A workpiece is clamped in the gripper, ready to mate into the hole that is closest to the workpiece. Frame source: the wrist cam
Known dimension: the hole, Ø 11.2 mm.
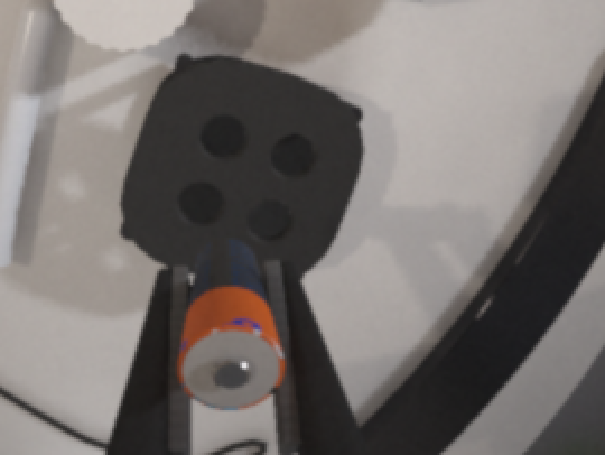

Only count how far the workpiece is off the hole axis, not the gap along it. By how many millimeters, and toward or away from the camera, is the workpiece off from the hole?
2 mm toward the camera.

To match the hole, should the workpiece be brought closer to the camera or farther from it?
Farther

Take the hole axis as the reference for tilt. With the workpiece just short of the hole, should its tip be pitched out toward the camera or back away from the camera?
Out toward the camera

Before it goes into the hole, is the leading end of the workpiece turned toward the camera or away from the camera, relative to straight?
away

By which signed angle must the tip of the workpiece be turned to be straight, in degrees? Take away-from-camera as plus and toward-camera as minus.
-11°

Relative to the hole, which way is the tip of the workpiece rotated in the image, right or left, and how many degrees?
Right, 2 degrees

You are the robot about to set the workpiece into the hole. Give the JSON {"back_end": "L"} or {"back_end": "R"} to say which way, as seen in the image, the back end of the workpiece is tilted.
{"back_end": "L"}

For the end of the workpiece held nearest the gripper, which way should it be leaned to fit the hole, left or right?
right

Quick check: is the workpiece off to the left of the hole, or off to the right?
It's off to the right.

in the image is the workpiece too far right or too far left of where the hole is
too far right
